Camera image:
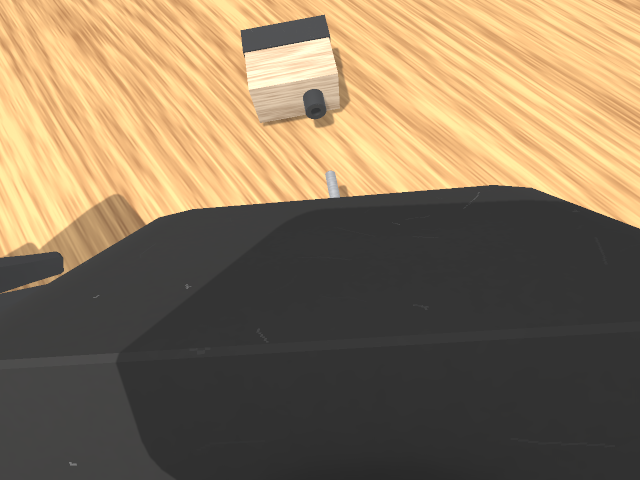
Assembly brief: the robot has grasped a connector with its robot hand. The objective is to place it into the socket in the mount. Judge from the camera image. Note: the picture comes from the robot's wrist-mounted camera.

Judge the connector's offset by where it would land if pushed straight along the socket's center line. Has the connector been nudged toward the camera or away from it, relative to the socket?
Toward it
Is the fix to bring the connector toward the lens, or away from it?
Away from the lens, 6 mm.
